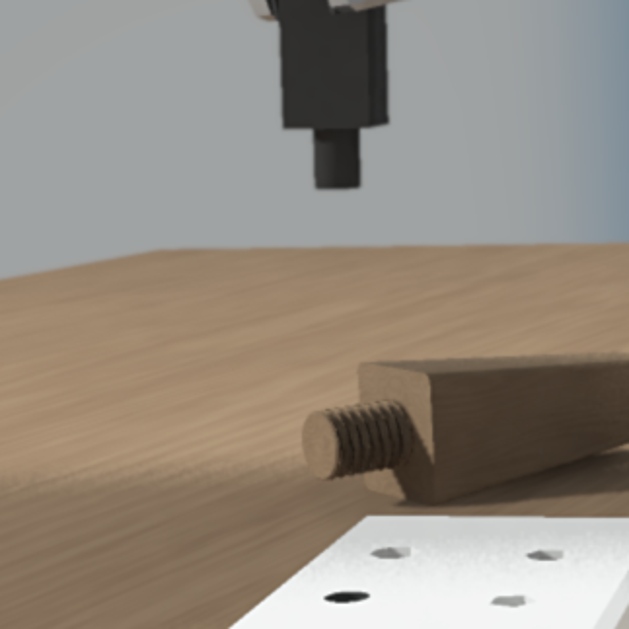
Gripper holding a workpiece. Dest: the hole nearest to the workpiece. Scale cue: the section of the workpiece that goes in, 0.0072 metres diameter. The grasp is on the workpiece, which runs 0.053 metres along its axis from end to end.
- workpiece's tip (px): x=337, y=188
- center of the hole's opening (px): x=347, y=597
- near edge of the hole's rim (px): x=347, y=603
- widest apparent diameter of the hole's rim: 48 px
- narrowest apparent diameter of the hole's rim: 12 px
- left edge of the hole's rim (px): x=323, y=598
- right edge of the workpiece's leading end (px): x=361, y=187
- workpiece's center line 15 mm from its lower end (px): x=335, y=87
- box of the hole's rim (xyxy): [323, 590, 370, 603]
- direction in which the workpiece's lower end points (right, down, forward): [0.03, 0.98, 0.20]
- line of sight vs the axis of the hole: 75°
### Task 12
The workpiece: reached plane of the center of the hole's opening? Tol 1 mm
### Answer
no
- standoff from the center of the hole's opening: 63.1 mm
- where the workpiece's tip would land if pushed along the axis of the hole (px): x=361, y=590
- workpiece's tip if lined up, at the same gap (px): x=322, y=190
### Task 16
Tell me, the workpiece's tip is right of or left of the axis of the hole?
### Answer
right
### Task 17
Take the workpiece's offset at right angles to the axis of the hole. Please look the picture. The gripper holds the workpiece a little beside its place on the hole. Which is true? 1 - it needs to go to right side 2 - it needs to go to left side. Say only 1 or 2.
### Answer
2
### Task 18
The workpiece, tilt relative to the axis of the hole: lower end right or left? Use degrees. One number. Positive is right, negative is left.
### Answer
-2
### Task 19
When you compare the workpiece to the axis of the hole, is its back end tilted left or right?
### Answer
right
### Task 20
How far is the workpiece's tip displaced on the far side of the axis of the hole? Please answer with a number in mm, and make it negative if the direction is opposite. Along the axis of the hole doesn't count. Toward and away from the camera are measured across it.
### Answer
3.3
